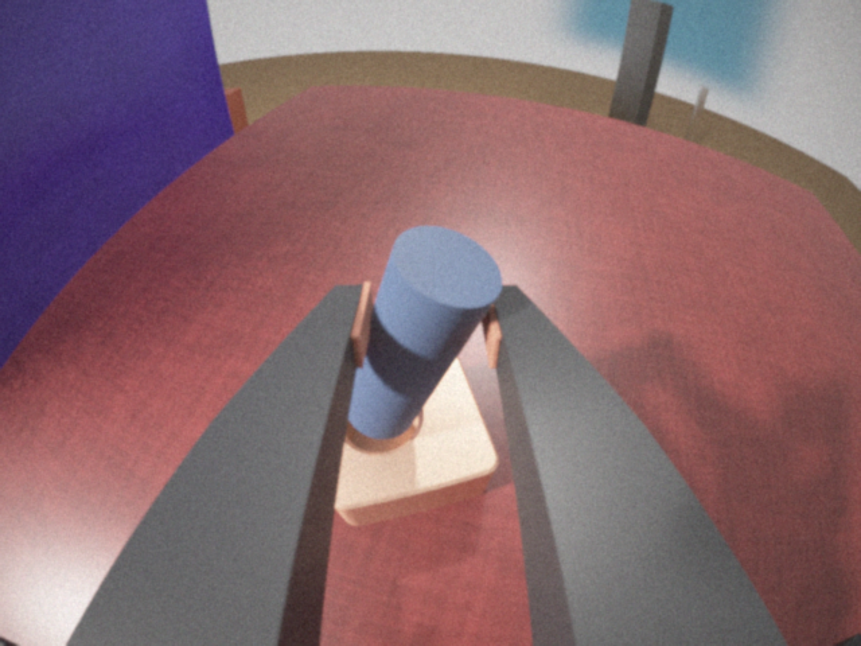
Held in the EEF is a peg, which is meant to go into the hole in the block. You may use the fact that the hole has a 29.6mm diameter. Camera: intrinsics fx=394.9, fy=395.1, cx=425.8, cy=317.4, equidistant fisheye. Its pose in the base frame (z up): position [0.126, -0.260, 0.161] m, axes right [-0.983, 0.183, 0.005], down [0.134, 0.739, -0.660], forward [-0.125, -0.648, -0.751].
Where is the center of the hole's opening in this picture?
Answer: (379, 414)
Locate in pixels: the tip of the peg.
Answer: (380, 406)
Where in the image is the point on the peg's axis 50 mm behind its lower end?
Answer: (422, 319)
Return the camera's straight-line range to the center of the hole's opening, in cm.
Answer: 14.9 cm
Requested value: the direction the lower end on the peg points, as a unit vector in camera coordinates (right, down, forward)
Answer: [-0.30, 0.62, 0.72]
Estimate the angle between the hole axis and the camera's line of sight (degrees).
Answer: 28°
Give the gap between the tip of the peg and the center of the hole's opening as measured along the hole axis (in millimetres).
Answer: 7.5 mm
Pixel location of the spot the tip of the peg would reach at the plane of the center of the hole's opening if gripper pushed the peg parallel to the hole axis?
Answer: (382, 415)
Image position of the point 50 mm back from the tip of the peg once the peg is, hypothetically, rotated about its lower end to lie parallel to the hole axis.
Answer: (363, 311)
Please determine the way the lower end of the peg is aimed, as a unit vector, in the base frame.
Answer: [0.29, -0.07, -0.95]
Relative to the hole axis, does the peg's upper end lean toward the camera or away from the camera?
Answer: toward
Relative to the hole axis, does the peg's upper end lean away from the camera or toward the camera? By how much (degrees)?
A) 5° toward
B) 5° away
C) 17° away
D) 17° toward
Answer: A
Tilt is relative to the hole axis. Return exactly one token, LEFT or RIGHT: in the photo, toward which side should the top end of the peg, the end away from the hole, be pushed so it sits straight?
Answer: LEFT
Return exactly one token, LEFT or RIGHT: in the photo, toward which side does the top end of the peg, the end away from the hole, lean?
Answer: RIGHT
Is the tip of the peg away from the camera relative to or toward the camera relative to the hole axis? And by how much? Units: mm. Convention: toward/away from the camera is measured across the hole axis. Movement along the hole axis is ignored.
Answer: toward, 0.9 mm
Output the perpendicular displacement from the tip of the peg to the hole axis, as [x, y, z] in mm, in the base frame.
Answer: [1.1, -0.8, 0.0]
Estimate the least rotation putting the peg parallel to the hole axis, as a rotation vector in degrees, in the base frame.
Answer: [4, 17, 0]
